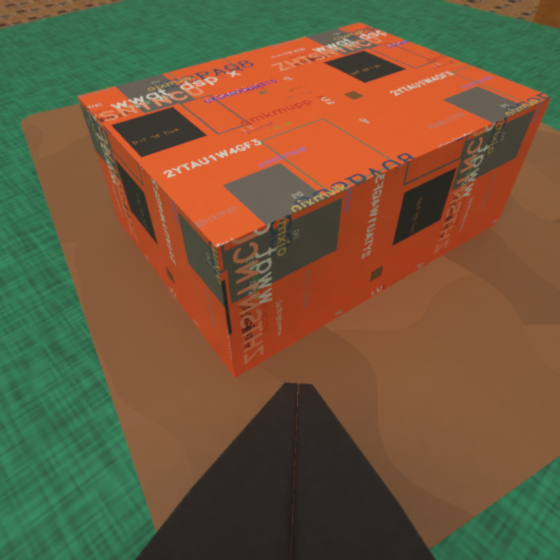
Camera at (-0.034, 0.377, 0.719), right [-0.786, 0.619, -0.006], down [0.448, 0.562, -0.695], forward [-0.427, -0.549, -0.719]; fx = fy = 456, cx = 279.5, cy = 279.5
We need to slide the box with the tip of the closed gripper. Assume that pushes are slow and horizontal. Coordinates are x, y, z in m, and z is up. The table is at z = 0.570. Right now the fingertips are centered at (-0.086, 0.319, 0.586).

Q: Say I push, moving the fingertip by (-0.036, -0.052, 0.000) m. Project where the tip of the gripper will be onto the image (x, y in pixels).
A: (285, 258)

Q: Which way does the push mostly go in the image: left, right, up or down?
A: up

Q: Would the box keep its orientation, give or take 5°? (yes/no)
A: no
